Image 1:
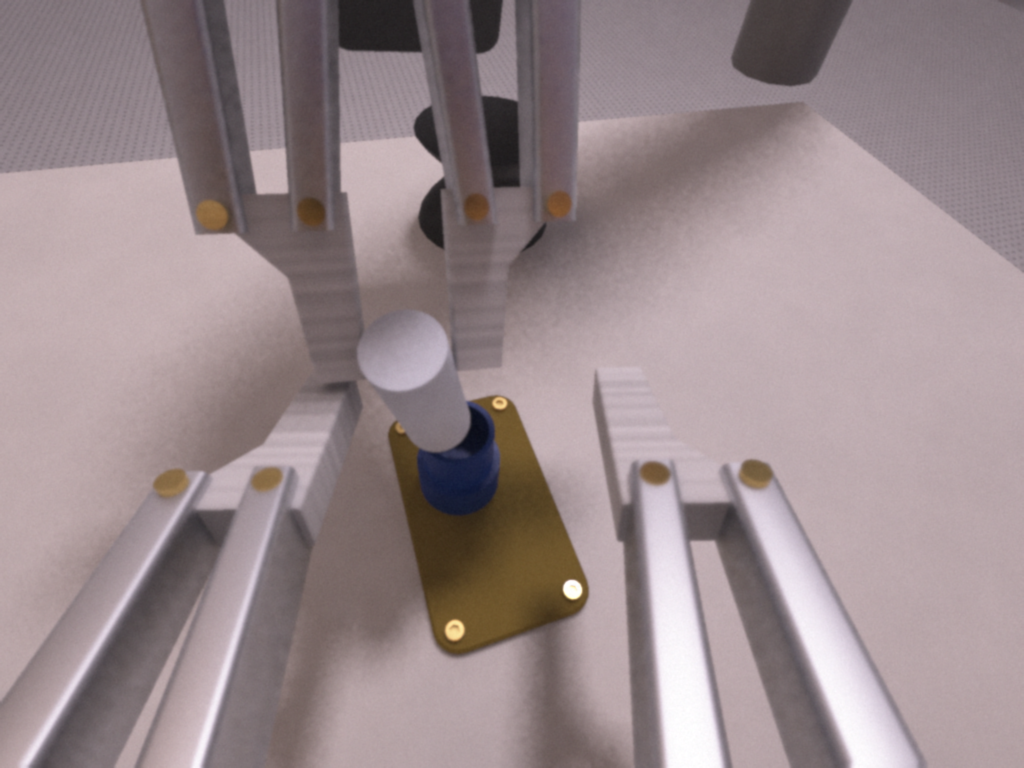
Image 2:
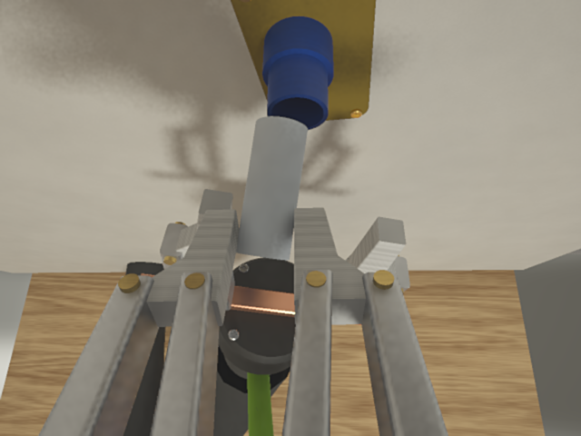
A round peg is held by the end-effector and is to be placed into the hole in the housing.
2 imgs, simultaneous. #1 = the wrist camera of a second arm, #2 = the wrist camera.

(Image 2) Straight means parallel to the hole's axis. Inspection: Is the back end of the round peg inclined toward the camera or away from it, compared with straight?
The back end is inclined 14° away from the camera.

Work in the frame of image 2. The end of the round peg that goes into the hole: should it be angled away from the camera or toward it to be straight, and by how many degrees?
Away from the camera, 14°

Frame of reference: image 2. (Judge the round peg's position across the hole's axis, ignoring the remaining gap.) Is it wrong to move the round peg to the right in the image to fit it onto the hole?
No

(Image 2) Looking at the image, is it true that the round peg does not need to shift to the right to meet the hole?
No

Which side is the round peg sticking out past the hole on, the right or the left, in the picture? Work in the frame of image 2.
left

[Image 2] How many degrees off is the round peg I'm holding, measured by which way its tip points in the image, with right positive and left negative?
7°

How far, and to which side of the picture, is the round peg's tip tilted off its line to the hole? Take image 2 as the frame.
7° to the right
